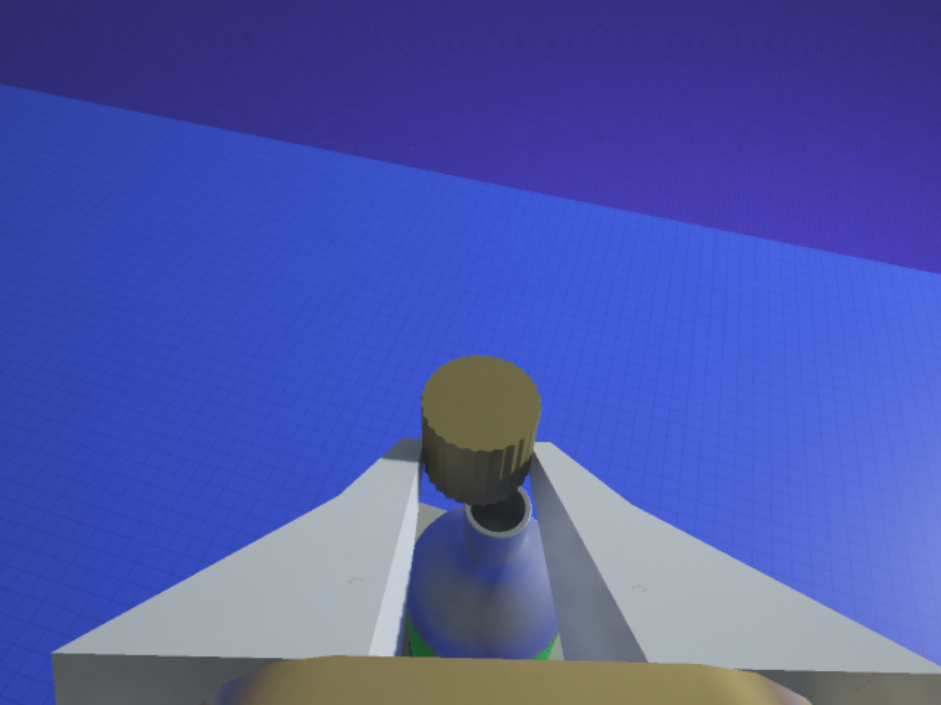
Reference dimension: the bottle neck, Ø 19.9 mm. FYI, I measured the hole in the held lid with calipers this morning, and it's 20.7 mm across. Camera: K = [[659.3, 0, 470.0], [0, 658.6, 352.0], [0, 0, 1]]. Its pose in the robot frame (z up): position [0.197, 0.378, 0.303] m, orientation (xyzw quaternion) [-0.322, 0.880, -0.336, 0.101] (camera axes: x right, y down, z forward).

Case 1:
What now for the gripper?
Shift the held lid 7 mm right and 6 mm away from the camera. Then push it straight on.
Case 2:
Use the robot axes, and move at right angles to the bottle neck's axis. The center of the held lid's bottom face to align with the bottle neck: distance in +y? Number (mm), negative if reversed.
-9
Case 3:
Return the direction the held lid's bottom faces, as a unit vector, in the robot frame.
[0.00, 0.00, -1.00]
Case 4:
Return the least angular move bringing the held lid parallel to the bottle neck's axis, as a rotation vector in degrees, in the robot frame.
[0, 0, 0]
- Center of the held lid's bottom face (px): [476, 457]
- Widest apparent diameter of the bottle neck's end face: 68 px
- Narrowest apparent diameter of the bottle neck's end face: 61 px
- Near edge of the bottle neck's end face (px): [494, 537]
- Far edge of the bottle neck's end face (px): [500, 476]
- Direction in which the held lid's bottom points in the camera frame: [-0.04, 0.66, 0.75]
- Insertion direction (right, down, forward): [-0.04, 0.66, 0.75]
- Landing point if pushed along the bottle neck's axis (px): [470, 523]
